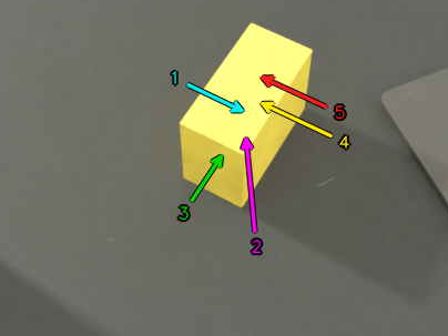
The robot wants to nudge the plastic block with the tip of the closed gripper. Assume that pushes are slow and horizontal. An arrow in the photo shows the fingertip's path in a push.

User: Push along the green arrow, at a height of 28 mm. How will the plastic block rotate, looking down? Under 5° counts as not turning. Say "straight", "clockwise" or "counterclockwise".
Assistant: straight
